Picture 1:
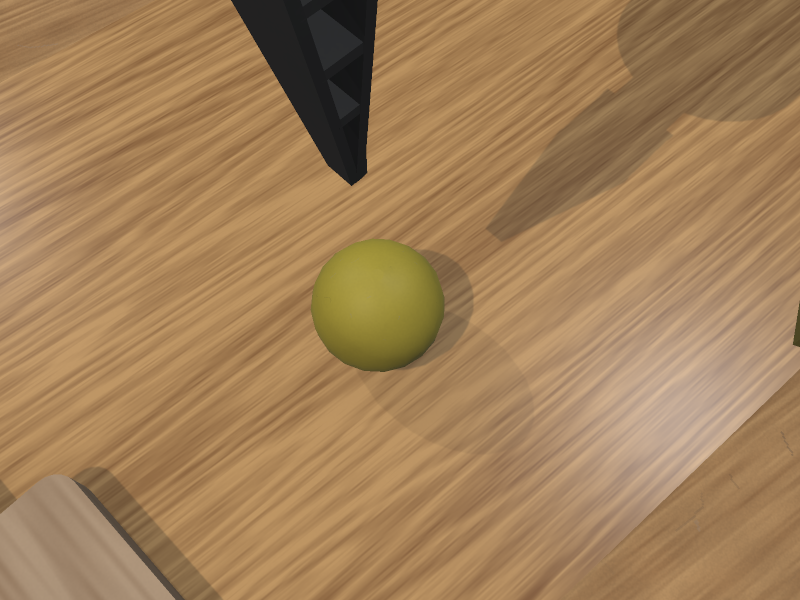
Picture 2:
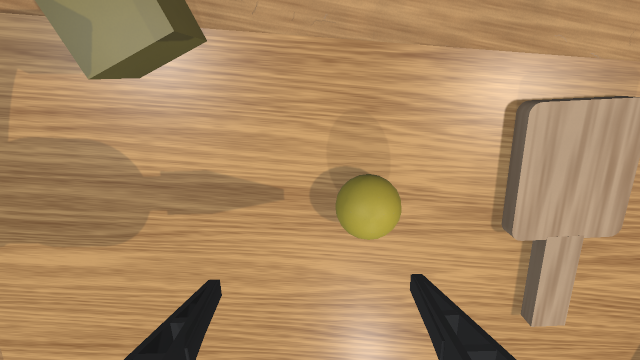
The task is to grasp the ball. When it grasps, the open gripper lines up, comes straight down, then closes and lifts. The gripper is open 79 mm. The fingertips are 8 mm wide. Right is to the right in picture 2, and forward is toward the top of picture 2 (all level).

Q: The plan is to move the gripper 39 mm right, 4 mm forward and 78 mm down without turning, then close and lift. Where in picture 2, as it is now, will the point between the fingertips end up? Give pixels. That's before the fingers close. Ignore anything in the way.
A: [376, 204]

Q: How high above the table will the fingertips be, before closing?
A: 26 mm

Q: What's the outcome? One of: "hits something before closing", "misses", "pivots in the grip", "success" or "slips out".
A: success

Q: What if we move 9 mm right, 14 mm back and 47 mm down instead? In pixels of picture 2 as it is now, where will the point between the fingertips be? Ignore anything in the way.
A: [331, 256]

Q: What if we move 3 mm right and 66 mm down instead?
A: [320, 219]
